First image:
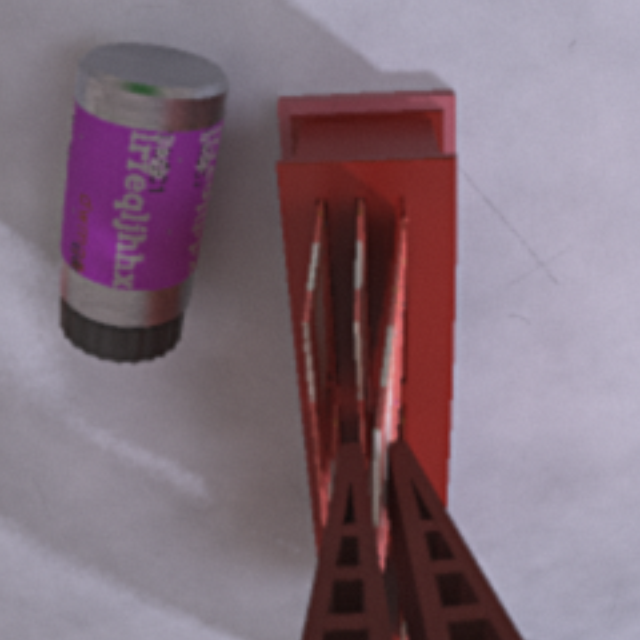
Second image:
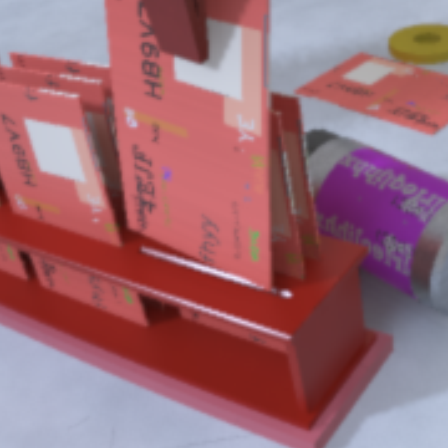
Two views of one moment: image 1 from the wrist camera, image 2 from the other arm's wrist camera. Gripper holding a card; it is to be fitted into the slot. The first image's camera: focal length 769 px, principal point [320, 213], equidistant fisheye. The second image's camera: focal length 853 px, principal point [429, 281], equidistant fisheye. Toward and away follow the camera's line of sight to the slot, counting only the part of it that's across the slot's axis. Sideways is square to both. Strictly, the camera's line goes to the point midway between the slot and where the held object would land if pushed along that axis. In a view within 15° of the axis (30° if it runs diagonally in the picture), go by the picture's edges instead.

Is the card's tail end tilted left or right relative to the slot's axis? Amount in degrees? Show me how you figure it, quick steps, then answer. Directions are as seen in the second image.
Tip at [196, 257]
50 mm back along its center line: [184, 100]
If it were straight, that would be at [159, 103]
The difference has a component of 25.4 px right
At about 3.9 px/mm, that's 25.4 / 3.9 = 6.5 mm
Its tail end leans asin(6.5 / 50) = 7° that way, so its tip points left
Final answer: 7 degrees right
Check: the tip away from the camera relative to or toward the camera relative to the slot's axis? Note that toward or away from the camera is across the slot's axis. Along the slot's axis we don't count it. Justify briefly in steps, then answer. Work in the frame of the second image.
The second image: tip at [196, 257], slot at [209, 271]
The first image: tip at [401, 319], slot at [401, 297]
Let g be the gap along the axis, d the offset away from the second image's camera, and s the offset to the right in the second image
s ≈ -2.7 mm
In the second image it looks 4.9 mm out along the axis: 0.8 g + 0.6 d = 4.9
In the first image it looks -0.3 mm across the axis (right is positive): -0.72 d - 0.69 s = -0.3
Solving: g = 3.9 mm, d = 3.0 mm
Final answer: Away
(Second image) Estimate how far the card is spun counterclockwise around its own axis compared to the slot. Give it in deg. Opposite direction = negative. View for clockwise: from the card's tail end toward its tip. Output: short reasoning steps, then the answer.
Across its tip, its midline runs from [132, 228] to [267, 289]
Matched to the slot, that would run from [130, 230] to [269, 287]
So it's rolled about 2° clockwise
Final answer: -2
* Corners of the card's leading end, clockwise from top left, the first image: [402, 222], [405, 222], [399, 405], [396, 405]
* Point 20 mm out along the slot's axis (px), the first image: [404, 342]
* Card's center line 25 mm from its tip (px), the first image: [395, 370]
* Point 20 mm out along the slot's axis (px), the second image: [195, 215]
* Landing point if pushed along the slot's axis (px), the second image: [199, 268]
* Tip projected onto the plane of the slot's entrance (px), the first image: [400, 310]
